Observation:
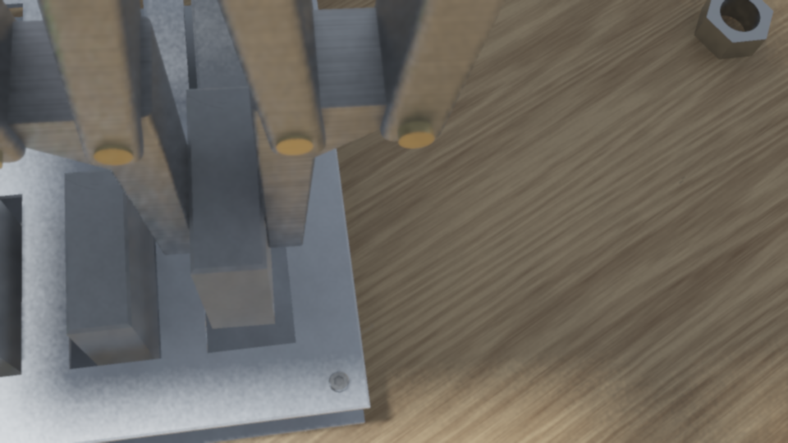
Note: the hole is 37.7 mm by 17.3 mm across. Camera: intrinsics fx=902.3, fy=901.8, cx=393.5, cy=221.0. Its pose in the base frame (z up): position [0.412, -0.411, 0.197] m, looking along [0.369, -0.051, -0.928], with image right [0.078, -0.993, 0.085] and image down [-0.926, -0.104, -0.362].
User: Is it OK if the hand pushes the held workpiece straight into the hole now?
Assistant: Not yet. Turn the held workpiece 2 degrees counterclockwise, as seen from its upper end. Then slide it straight in.
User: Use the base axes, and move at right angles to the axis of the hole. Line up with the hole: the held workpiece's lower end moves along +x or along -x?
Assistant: +x
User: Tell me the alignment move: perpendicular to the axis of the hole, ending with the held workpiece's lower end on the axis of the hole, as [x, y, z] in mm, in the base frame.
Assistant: [1.6, 0.3, 0.0]
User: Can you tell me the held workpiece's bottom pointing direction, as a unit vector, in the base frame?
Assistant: [0.00, 0.00, -1.00]
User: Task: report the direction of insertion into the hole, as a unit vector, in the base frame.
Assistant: [0.00, 0.00, -1.00]
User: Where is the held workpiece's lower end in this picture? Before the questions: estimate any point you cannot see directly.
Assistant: (240, 246)
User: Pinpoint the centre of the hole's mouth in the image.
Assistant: (244, 257)
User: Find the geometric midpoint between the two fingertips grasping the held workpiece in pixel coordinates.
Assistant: (232, 212)
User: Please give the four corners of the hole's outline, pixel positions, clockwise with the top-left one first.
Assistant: (195, 177), (278, 170), (296, 342), (207, 353)
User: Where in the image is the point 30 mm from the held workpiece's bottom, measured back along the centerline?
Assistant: (226, 183)
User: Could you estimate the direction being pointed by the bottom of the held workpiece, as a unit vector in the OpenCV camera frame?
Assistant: [-0.09, 0.36, 0.93]
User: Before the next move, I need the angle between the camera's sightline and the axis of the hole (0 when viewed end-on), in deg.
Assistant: 19 degrees
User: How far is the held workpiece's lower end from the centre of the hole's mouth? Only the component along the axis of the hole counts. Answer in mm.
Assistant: 11.3 mm
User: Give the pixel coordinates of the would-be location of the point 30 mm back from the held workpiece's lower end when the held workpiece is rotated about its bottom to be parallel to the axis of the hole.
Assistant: (226, 183)
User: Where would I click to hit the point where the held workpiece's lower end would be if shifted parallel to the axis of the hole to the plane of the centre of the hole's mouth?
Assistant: (244, 265)
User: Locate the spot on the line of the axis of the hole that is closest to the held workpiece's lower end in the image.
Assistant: (240, 238)
